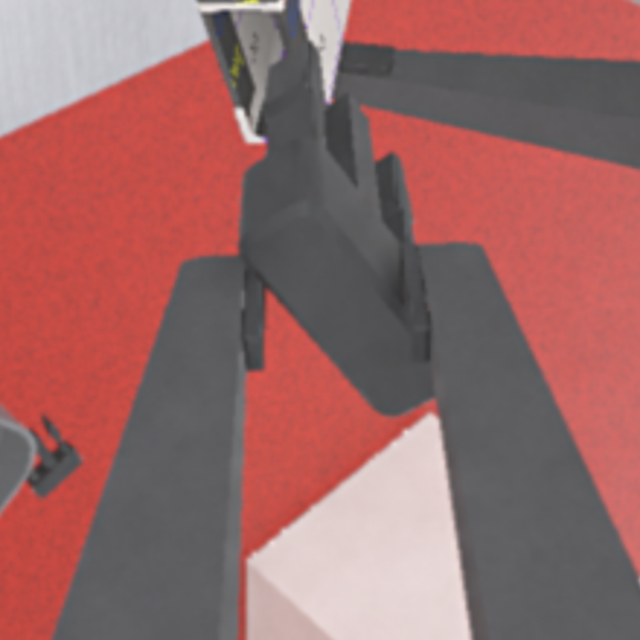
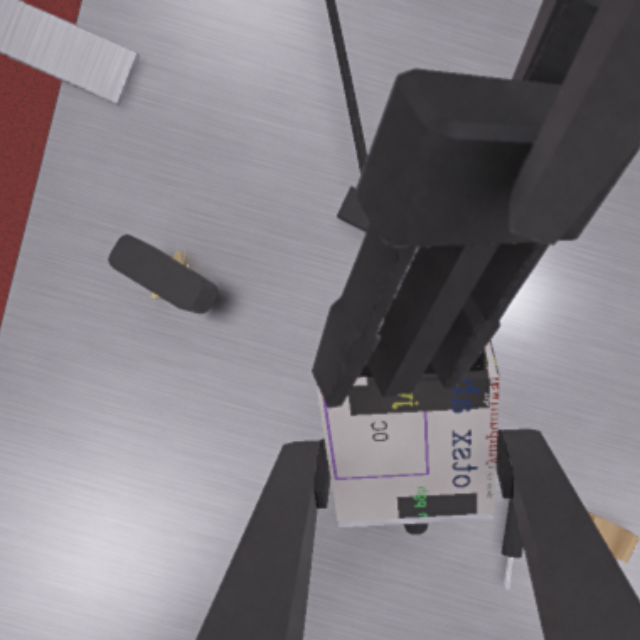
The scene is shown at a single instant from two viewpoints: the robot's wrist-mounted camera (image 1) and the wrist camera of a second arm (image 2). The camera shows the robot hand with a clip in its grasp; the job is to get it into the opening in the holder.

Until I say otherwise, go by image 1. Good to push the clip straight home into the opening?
No. Swing the clip's rear end 6° to the left and 26° further from the camera, pivoting on its tip. Twist it 26° clockwise, as seen from its rear end. Move the clip 10.5 mm to the left. Then push it straight in.
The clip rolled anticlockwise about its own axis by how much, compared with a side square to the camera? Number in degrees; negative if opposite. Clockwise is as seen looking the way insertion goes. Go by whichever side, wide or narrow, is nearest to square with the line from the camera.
30
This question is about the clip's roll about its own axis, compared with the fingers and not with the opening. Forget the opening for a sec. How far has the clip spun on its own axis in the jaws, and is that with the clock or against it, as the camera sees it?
31 degrees against the clock
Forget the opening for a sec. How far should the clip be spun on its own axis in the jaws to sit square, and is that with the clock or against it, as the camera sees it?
31 degrees with the clock
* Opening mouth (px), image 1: (261, 78)
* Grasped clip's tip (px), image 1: (336, 117)
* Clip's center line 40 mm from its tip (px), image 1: (350, 299)
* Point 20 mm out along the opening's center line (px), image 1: (231, 204)
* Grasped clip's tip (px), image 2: (386, 378)
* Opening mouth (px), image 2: (407, 359)
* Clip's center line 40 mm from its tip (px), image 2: (515, 137)
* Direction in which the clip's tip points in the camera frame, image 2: [-0.34, 0.58, 0.74]
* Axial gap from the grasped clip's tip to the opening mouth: 3.8 mm
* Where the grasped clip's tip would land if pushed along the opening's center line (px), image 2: (388, 399)
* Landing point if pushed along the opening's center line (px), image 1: (341, 94)
